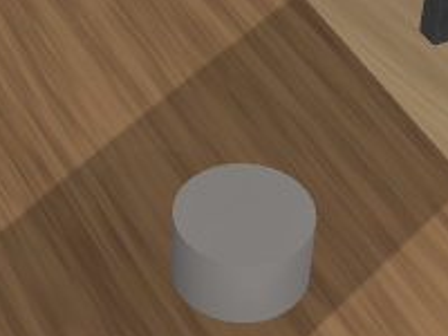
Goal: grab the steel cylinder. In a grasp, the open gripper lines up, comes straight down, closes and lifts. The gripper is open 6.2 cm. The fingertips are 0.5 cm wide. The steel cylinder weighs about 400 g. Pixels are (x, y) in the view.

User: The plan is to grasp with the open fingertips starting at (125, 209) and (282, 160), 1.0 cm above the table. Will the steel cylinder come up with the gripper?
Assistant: No
